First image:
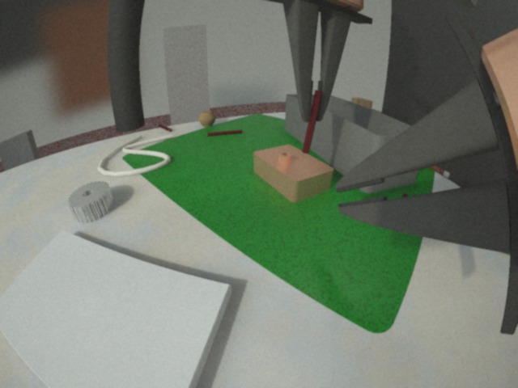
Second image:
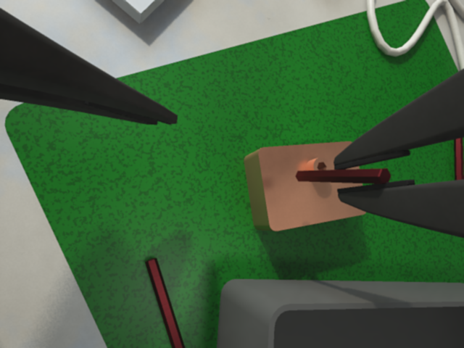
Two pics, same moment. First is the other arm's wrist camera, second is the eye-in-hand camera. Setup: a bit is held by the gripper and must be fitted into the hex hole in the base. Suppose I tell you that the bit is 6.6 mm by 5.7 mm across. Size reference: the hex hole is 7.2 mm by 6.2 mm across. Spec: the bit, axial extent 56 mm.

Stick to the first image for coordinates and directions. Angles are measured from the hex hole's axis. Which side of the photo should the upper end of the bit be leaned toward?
The left.
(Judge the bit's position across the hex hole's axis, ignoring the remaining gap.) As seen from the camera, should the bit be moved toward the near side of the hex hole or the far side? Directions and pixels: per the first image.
far
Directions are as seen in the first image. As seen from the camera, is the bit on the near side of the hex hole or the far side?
near
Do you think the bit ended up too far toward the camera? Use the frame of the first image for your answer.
Yes
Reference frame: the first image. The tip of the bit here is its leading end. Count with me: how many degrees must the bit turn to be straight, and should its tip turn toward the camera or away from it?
4.2 degrees, away from the camera.
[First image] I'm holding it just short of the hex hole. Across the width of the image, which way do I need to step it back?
To the left.
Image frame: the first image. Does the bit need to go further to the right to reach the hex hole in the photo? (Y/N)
N
